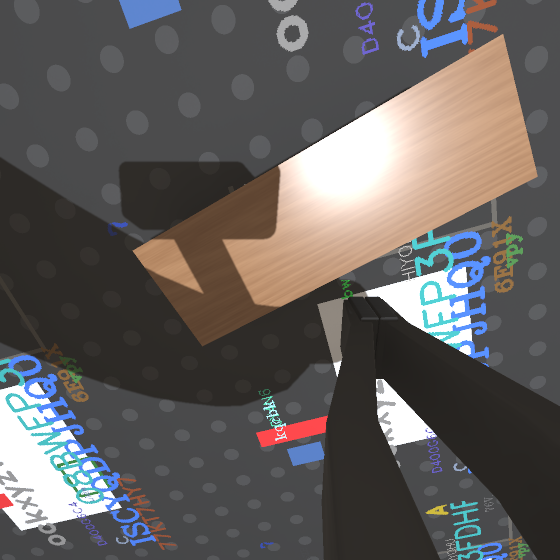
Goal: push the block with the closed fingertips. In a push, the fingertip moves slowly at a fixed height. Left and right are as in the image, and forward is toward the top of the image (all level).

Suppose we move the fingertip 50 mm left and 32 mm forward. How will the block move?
It slides, and turns clockwise by about 30° (seen from above).

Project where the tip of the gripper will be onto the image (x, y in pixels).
[243, 251]

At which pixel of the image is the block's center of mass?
[319, 207]

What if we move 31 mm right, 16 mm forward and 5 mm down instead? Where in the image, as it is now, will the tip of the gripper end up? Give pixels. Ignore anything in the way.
[431, 285]

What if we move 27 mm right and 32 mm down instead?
[395, 296]

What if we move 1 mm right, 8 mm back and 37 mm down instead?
[343, 306]

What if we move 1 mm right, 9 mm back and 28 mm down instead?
[347, 315]

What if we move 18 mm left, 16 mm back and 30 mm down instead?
[311, 324]
